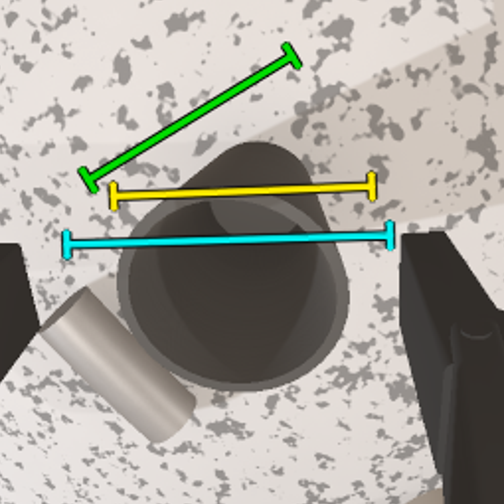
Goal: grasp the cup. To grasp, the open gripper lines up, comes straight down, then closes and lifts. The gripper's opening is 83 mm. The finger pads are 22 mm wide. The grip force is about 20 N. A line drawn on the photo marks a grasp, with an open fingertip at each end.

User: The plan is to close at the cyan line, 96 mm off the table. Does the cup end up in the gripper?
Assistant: No.
